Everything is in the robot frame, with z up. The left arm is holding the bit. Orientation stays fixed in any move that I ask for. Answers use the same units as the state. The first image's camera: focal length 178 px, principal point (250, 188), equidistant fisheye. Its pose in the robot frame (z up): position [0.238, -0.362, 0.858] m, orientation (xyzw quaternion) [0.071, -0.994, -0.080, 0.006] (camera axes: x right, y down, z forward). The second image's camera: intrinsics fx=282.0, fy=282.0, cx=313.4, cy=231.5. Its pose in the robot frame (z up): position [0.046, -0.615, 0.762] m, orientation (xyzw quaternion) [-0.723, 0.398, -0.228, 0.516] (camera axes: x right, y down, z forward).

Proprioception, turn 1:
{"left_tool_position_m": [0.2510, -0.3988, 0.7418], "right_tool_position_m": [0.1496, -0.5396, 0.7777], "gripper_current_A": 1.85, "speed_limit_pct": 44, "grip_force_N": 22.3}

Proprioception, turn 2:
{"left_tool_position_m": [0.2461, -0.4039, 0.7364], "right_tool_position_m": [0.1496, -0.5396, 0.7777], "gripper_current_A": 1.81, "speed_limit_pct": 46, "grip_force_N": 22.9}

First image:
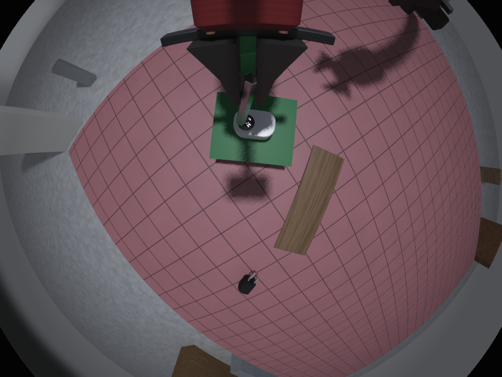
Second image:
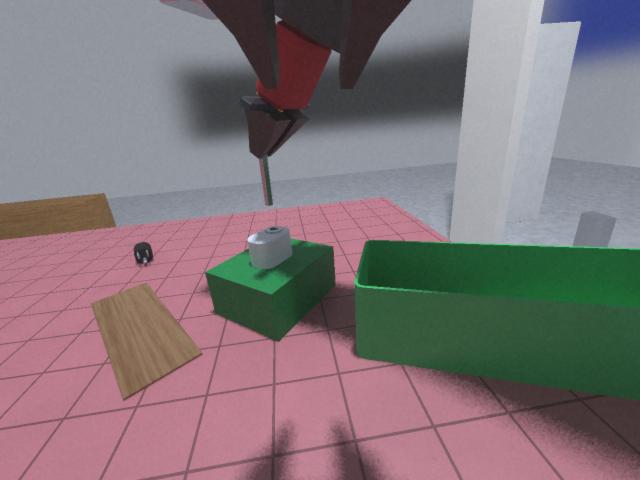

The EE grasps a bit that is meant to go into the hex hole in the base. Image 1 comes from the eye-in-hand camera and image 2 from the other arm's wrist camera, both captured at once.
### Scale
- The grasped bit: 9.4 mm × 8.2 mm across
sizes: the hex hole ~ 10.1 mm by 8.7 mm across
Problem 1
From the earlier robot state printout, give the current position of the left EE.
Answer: [0.2461, -0.4039, 0.7364]
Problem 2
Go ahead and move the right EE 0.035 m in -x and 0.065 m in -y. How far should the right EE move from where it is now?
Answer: [-0.0350, -0.0650, 0.0000]
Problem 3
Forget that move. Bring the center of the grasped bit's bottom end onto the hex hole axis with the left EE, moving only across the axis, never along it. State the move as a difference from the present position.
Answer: [-0.0038, -0.0053, 0.0000]
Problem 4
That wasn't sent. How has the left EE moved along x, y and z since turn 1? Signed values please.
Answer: [-0.0049, -0.0051, -0.0054]
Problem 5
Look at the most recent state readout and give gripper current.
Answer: 1.81 A
